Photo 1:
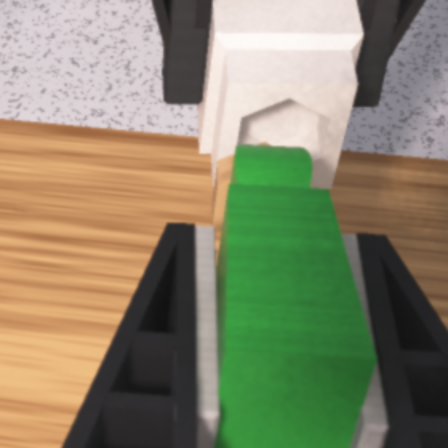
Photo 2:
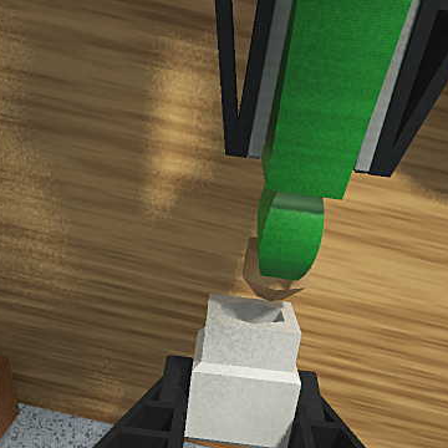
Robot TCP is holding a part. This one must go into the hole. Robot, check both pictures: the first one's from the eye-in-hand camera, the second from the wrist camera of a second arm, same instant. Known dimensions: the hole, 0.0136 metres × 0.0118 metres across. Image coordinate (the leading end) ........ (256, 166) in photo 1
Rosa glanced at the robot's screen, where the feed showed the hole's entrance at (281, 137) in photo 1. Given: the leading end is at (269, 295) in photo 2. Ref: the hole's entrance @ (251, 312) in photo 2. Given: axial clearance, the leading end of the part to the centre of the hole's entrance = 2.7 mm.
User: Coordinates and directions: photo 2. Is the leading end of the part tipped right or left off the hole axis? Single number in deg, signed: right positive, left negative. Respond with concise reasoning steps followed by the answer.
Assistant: Leading end at (269, 295)
30 mm back along its center line: (310, 120)
If it were straight, that would be at (300, 118)
The difference has a component of 9.8 px right
At about 6.28 px/mm, that's 9.8 / 6.28 = 1.6 mm
Its back end leans asin(1.6 / 30) = 3° that way, so its leading end points left
=> -3
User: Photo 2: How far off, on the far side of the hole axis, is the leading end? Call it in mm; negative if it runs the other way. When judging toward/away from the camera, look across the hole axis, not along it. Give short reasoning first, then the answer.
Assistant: Photo 2: leading end at (269, 295), hole at (251, 312)
Photo 1: leading end at (256, 166), hole at (281, 137)
Let g be the gap along the axis, d the offset away from photo 2's camera, and s the offset to the right in photo 2
s ≈ 2.8 mm
In photo 2 it looks 3.6 mm out along the axis: 0.95 g + 0.3 d = 3.6
In photo 1 it looks 3.4 mm out along the axis: 0.65 g + 0.72 d - 0.25 s = 3.4
Solving: g = 2.8 mm, d = 3.2 mm
=> 3.2
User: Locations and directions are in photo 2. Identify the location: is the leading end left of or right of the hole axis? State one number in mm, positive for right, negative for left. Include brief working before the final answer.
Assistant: Leading end at (269, 295), hole at (251, 312)
Gap along the axis ≈ 2.7 mm
Pushed straight in, it lands at (267, 309)
Its miss has a component of 14.8 px right
Scale that way ≈ 5.29 px/mm
Offset = 14.8 / 5.29 = 2.8 mm
=> 2.8
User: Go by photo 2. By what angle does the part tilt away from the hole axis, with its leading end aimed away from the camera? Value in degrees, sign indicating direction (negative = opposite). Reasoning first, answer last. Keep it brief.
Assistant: If it were straight, the part would be seen about 74° from end-on
It's seen about 68° from end-on
Its back end leans 74 - 68 = 6° closer to the camera, so its leading end points farther from the camera
=> 6
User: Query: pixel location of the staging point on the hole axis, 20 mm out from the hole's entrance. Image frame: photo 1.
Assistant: (294, 241)
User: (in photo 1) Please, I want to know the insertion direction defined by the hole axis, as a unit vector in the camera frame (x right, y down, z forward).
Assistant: [0.10, -0.76, 0.64]
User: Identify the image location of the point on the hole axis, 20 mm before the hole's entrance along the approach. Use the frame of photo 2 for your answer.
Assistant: (269, 200)
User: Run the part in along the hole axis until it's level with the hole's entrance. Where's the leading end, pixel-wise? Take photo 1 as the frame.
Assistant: (255, 153)
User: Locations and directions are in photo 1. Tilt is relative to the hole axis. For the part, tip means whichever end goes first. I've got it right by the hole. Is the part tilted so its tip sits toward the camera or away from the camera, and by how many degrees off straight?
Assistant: Tip away from the camera, 7°
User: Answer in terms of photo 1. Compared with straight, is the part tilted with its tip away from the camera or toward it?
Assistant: It's tilted with its tip away from the camera.
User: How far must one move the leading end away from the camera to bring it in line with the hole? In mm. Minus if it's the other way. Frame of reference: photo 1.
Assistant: -2.2
